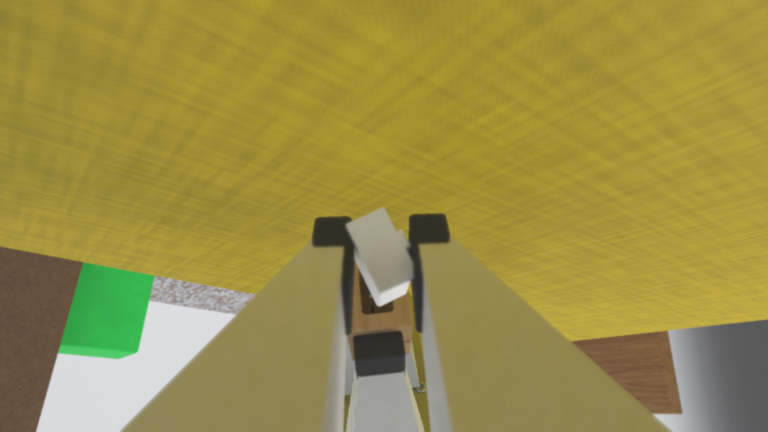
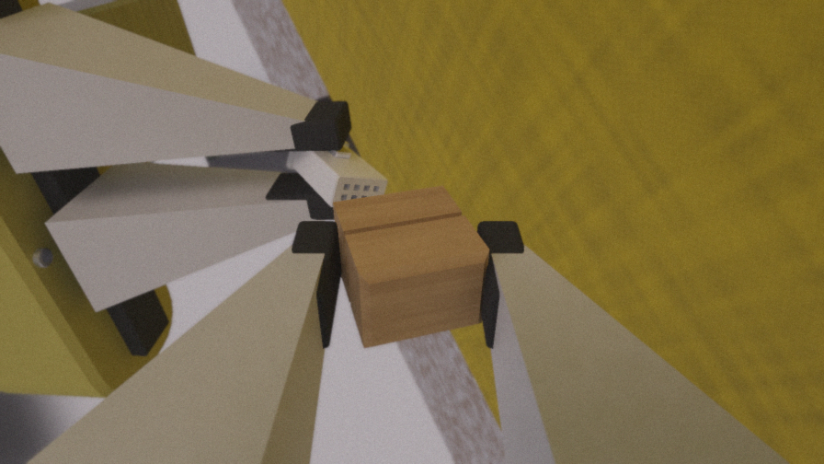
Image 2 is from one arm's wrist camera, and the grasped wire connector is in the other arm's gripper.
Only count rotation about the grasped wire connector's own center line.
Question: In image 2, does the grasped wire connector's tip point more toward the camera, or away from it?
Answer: Toward
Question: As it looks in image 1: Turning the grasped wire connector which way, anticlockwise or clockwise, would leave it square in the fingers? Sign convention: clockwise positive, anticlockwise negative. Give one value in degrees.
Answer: 24
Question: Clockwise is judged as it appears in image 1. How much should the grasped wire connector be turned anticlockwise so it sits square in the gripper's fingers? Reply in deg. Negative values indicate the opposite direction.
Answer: -24
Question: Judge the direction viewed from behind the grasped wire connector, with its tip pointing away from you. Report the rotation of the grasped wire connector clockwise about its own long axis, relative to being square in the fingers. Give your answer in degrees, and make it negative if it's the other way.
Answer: -24
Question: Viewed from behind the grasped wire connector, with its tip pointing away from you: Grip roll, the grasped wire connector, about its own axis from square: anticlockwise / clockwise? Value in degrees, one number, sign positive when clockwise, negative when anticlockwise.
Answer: -24
